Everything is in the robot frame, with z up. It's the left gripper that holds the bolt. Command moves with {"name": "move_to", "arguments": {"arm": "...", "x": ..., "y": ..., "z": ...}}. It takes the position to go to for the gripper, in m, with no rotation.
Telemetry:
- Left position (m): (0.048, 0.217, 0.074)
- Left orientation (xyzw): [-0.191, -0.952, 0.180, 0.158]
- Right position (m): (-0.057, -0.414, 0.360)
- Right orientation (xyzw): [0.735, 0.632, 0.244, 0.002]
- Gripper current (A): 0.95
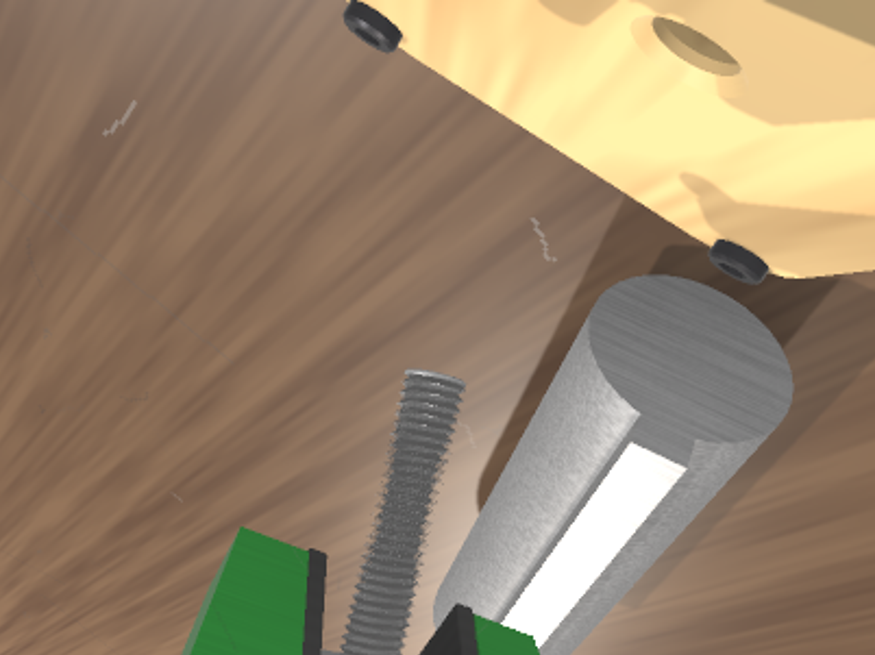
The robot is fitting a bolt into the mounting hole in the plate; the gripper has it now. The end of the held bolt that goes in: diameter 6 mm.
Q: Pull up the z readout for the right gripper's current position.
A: 0.360
